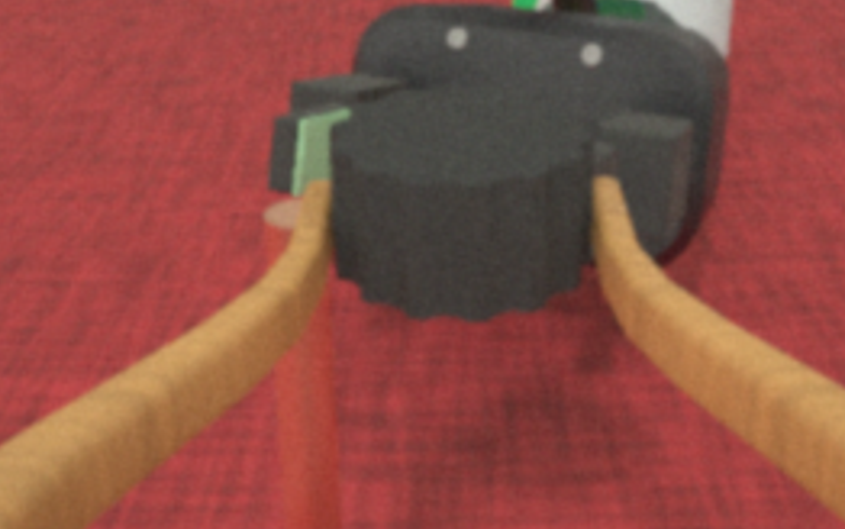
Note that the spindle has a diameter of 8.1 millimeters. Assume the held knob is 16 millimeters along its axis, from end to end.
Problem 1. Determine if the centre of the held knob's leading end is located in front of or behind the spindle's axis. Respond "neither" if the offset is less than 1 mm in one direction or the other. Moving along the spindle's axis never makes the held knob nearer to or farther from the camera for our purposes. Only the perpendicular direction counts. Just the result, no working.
in front
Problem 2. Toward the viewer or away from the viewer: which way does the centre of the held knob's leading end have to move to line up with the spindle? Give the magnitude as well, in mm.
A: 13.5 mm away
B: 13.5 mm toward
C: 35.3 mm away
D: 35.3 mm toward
A
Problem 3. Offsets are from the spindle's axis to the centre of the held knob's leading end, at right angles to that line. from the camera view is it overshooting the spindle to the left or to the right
to the right
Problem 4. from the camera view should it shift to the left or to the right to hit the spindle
to the left
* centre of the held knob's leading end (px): [462, 253]
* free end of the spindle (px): [295, 213]
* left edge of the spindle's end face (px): [264, 214]
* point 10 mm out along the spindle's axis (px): [290, 143]
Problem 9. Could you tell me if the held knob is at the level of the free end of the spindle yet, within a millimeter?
yes
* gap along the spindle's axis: 0.2 mm
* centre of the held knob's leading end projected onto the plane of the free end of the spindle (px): [462, 254]
